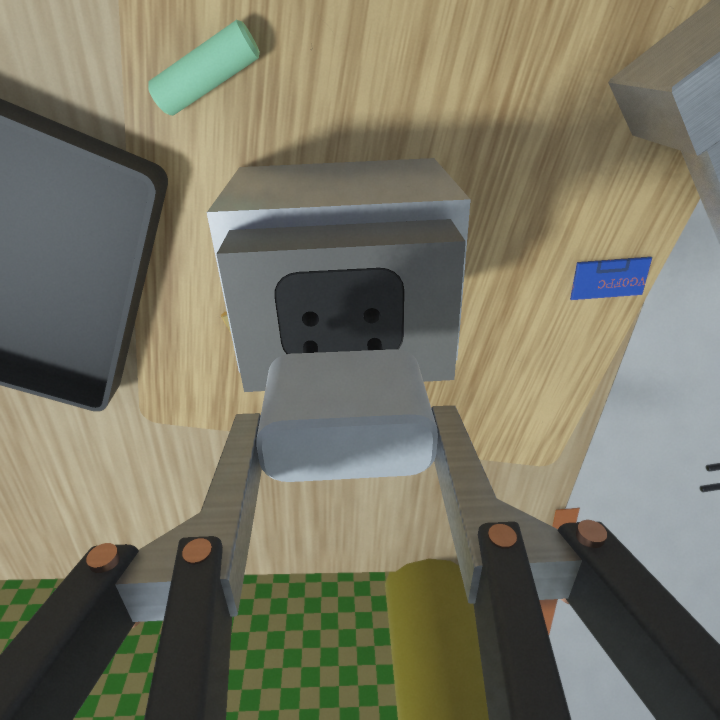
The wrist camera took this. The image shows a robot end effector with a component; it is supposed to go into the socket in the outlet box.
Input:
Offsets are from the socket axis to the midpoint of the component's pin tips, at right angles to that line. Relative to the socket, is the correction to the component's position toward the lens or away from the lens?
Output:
Toward the lens
